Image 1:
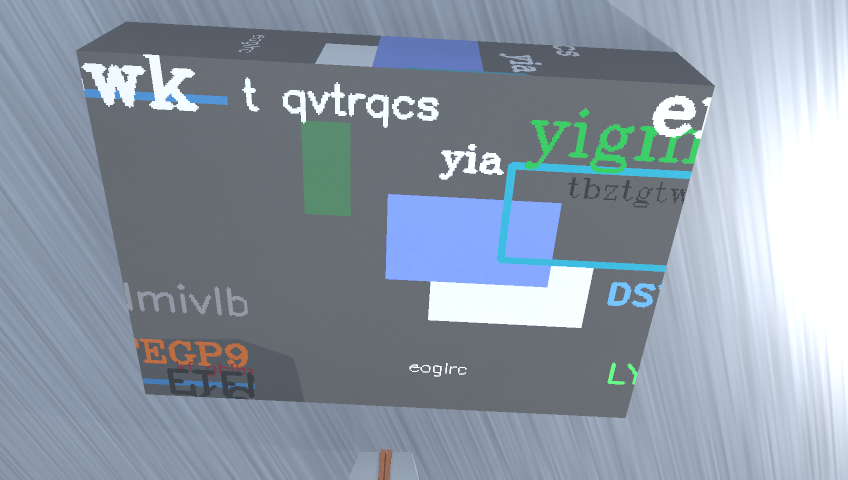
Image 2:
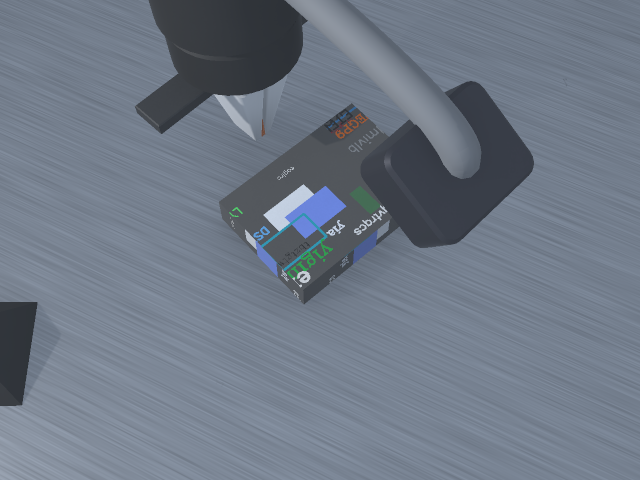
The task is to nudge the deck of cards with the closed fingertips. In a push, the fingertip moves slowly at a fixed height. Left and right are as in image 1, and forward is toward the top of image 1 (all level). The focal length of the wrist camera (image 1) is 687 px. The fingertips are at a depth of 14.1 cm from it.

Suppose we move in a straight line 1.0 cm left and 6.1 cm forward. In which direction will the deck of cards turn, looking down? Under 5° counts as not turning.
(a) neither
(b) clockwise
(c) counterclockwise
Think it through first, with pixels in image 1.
The push goes from (387, 475) to (315, 214).
In image 1, it goes mostly up.
The center of mass is at (394, 234).
The push's line passes left of the center of mass.
Pushing up, left of the center of mass, turns it clockwise.
Answer: b

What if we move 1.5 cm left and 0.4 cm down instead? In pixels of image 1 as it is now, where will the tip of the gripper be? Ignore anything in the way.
(316, 460)

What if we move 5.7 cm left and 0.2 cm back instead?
(114, 477)
